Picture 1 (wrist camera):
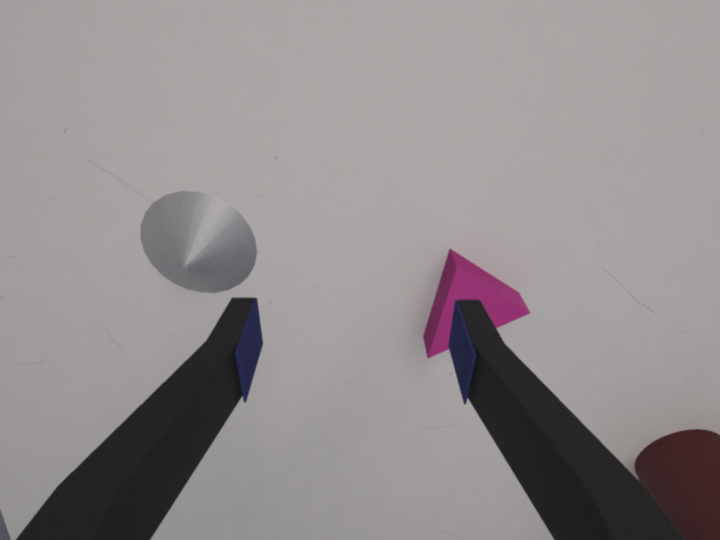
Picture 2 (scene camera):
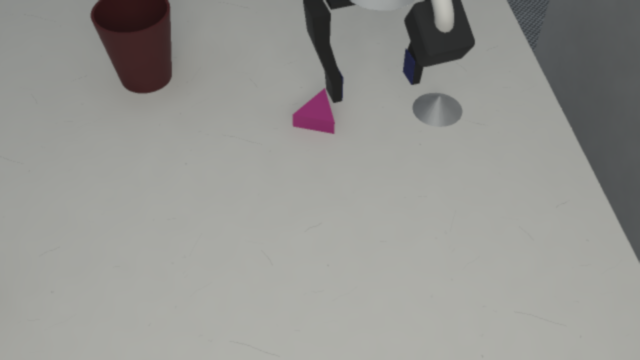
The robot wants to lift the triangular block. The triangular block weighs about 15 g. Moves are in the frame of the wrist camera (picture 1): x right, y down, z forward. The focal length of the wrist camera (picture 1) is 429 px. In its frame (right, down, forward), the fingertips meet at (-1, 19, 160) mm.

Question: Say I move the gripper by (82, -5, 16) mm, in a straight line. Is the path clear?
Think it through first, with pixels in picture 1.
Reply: Path of the gripper's tip: (356, 322) to (557, 304)
Height above the table: 45 mm to 28 mm
Nothing is in the way.
Answer: Yes

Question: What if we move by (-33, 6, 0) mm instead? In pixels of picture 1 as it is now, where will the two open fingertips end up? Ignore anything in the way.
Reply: (170, 336) and (362, 338)

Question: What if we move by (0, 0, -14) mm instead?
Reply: (251, 326) and (459, 328)
